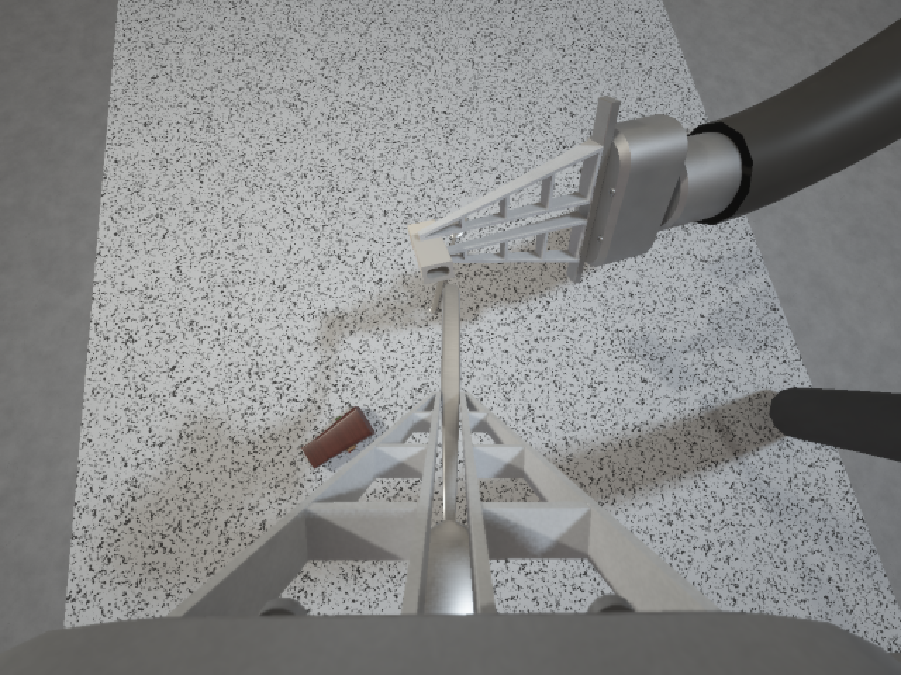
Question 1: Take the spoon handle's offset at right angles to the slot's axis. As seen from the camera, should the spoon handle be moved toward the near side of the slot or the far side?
near
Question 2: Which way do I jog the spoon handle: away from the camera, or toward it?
toward
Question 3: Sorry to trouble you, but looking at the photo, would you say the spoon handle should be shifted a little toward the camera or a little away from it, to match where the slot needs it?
toward
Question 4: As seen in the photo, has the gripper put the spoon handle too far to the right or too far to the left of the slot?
It has put it too far to the right.
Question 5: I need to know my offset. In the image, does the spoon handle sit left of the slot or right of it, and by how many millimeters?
Right of it, 4.5 mm
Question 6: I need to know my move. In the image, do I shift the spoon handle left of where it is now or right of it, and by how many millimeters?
Left of it, 4.5 mm
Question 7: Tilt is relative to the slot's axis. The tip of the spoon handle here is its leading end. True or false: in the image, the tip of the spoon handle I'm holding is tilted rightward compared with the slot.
True
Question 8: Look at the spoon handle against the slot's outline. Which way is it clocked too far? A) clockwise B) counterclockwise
A
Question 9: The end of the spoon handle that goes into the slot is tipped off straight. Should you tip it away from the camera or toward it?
away
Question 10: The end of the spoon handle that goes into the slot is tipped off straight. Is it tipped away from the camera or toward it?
toward
